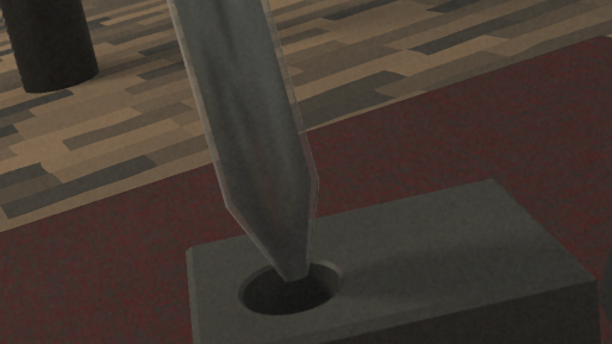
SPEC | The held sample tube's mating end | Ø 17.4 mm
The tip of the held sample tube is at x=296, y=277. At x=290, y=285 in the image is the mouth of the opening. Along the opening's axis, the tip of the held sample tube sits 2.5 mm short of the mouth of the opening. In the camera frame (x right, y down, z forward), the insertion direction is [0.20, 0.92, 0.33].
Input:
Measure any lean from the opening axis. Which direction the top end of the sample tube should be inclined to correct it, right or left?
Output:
It should be inclined to the right.
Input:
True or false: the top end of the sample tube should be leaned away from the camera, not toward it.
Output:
False
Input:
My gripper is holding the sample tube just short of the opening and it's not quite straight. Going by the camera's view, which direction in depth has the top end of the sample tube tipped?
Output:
Away from the camera
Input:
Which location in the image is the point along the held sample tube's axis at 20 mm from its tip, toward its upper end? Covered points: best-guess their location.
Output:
x=266, y=170
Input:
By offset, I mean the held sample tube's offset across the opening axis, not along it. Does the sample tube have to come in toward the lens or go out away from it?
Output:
out
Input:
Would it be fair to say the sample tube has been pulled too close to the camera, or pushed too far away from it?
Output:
pulled
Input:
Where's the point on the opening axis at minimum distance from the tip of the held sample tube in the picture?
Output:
x=288, y=273
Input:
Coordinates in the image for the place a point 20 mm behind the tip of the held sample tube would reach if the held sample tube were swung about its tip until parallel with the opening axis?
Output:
x=275, y=176
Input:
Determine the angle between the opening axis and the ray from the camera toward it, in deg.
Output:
60.2
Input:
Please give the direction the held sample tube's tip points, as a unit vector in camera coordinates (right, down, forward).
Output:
[0.27, 0.96, 0.04]
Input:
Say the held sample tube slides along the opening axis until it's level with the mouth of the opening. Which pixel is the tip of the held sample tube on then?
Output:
x=298, y=289
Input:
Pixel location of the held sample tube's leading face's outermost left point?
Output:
x=284, y=280
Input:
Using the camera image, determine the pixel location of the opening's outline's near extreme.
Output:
x=295, y=311
